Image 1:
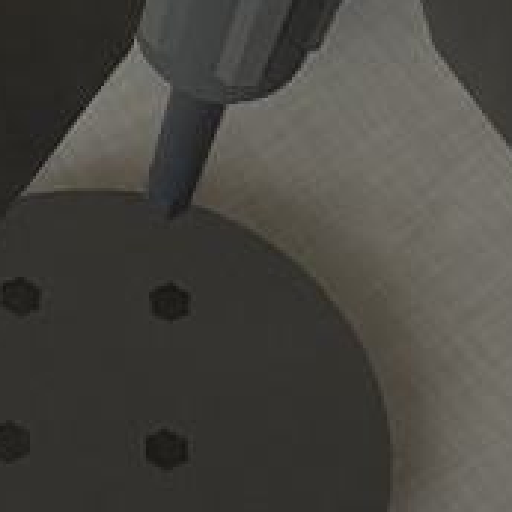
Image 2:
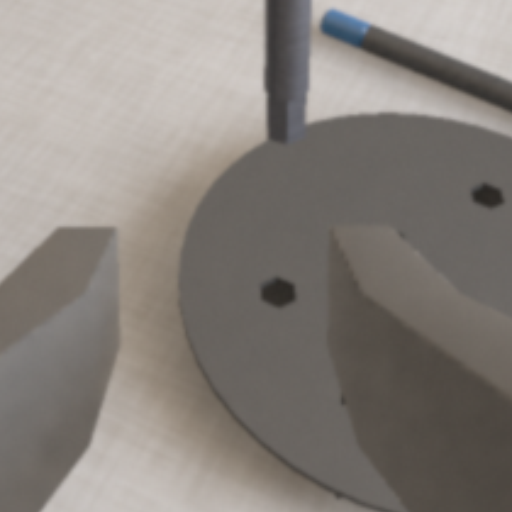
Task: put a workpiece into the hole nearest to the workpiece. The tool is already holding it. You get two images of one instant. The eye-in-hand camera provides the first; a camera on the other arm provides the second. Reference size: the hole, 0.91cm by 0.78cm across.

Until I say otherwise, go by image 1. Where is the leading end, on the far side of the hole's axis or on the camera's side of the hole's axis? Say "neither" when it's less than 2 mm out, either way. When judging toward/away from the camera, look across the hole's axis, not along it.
Far side
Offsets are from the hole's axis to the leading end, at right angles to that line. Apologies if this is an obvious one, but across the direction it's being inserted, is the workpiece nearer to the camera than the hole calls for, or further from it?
further
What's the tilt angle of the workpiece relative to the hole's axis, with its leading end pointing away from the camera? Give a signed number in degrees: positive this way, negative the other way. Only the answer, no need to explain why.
1.4
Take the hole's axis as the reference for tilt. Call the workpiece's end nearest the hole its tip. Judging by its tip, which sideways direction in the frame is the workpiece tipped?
Left
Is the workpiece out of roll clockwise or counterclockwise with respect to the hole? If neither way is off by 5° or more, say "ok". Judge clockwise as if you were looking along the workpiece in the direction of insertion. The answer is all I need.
ok
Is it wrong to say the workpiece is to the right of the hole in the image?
No
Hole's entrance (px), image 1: [170, 302]
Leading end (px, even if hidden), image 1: [165, 200]
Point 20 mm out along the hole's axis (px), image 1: [165, 271]
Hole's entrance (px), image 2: [278, 292]
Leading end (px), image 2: [285, 133]
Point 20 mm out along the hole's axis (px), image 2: [287, 233]
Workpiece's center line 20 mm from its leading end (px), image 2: [287, 40]
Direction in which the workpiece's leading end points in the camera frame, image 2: [0.03, 0.79, 0.61]
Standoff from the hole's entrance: 48.8 mm
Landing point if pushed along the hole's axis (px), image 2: [263, 294]
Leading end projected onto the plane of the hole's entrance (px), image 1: [175, 287]
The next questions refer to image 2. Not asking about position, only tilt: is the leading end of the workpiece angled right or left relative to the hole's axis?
Right
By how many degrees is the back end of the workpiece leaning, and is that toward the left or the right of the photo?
5.7°, toward the left.
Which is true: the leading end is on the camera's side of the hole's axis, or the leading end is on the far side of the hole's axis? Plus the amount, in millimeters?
Camera's side, 1.2 mm
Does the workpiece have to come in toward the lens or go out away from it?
out
